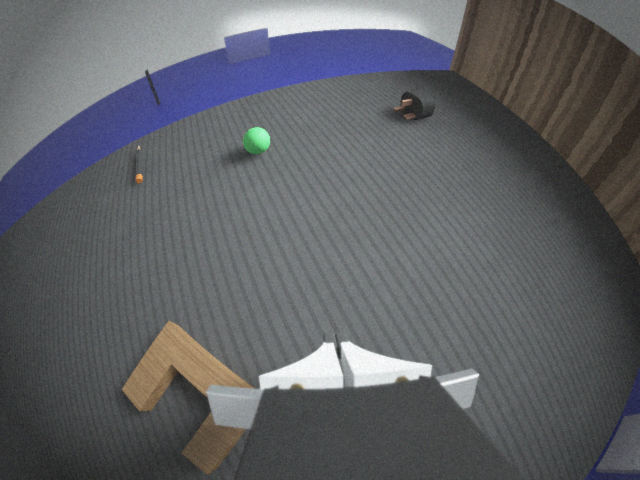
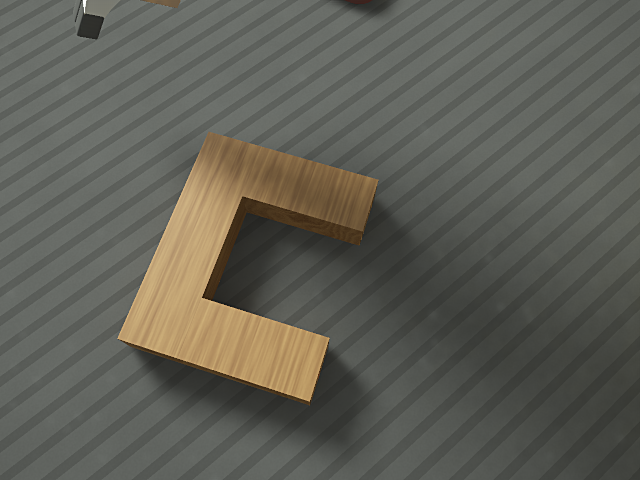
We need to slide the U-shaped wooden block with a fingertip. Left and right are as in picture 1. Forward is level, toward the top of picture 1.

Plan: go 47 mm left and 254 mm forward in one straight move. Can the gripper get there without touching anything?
Yes.
